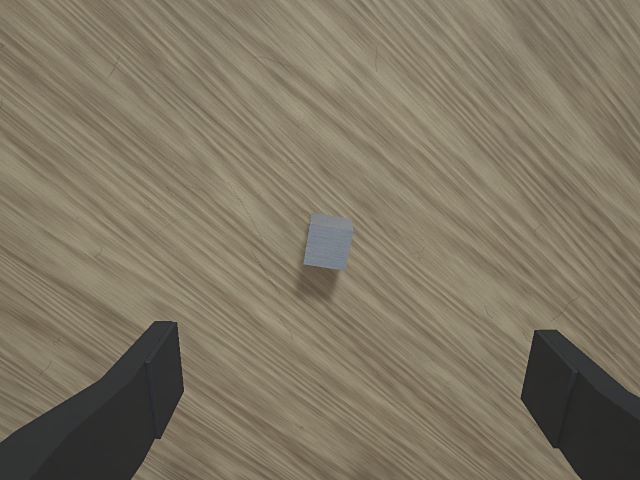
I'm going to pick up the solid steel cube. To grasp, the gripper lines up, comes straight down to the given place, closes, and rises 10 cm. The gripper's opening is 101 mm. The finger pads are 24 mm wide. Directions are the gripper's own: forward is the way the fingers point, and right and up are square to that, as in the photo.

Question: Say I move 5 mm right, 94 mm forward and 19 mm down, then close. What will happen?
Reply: The fingers miss it, and close on air.
